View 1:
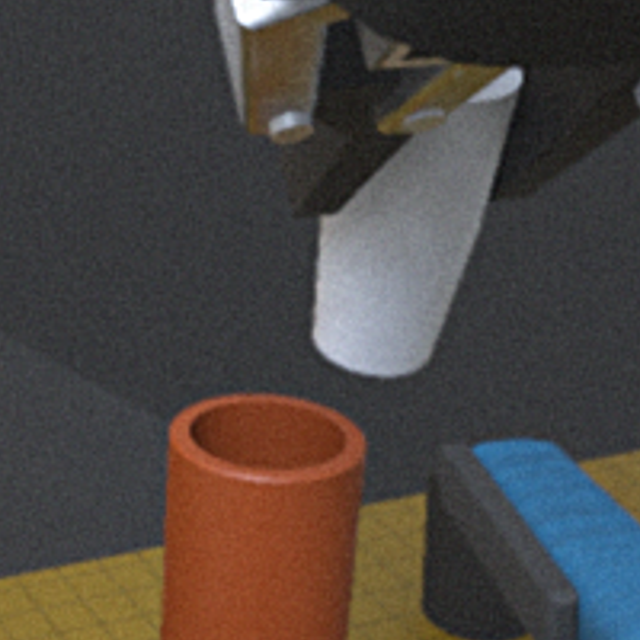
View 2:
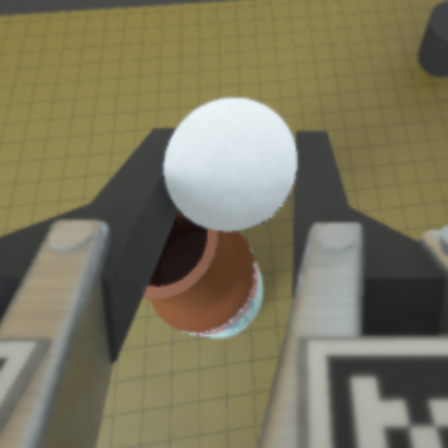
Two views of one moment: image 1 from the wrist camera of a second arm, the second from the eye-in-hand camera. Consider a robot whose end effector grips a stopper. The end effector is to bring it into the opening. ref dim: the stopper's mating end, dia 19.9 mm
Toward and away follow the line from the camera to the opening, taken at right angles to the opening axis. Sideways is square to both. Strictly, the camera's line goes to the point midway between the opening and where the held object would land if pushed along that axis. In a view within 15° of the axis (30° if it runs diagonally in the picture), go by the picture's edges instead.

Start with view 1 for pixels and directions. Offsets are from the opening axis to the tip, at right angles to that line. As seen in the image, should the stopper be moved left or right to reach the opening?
Left

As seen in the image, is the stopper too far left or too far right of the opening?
Too far right

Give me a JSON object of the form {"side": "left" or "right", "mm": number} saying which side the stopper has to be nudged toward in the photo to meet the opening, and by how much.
{"side": "left", "mm": 12.5}

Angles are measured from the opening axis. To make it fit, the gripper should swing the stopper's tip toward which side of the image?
Right

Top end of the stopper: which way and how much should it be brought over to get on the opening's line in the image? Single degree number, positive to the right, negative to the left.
-5°

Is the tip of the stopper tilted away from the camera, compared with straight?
Yes

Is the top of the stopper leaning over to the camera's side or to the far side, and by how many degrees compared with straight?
To the camera's side, 10 degrees.

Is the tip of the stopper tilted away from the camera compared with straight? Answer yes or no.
yes

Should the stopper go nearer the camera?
Yes
